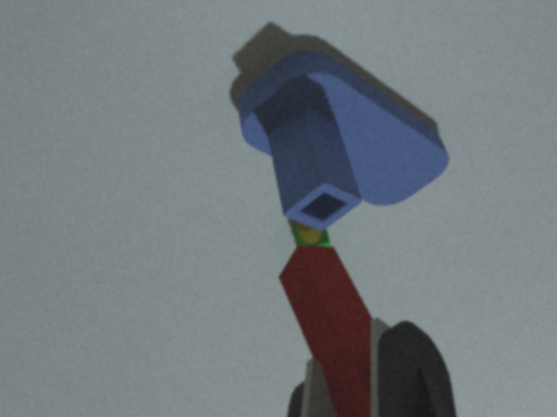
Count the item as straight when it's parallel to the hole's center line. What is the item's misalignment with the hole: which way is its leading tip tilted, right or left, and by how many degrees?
Left, 11 degrees

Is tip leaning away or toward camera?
away

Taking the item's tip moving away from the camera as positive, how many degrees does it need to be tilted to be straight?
-6°

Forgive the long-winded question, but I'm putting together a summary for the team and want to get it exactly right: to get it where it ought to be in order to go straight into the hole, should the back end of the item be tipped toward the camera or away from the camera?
Away

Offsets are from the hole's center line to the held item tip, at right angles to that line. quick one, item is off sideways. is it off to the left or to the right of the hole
to the left

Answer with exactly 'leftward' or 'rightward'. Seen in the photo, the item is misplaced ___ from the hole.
leftward

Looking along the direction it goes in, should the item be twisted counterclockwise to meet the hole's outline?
No.

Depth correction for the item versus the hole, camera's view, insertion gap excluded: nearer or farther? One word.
farther

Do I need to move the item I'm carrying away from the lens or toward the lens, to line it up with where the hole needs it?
I need to move it away from the lens.

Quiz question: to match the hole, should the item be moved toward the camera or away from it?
Away from it

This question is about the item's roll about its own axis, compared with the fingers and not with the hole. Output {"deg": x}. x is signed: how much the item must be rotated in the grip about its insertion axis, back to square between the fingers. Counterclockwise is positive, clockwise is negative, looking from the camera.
{"deg": -16}

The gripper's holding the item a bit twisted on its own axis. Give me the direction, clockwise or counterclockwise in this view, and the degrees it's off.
Counterclockwise, 16°

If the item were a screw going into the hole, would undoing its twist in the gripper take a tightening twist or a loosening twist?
It would take a tightening twist of 16 degrees.
